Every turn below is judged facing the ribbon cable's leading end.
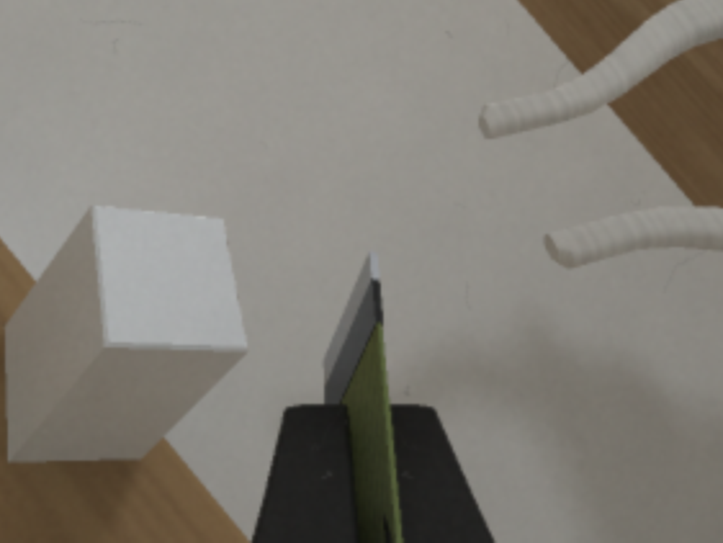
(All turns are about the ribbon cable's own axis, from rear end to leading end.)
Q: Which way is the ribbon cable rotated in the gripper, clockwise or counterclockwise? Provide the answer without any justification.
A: Counterclockwise
